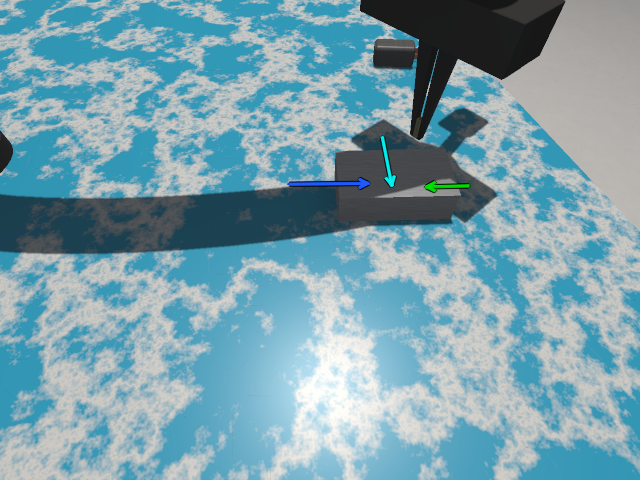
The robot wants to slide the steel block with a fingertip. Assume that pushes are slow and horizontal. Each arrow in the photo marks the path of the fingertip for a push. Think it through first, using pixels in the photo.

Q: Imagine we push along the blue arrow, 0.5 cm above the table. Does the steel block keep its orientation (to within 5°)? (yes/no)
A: Center of mass: (392, 184)
Path: (289, 184) to (367, 183)
Looking along the push, its line passes 1.1 cm left of the center of mass.
Pushing on the left turns it clockwise.
Answer: no
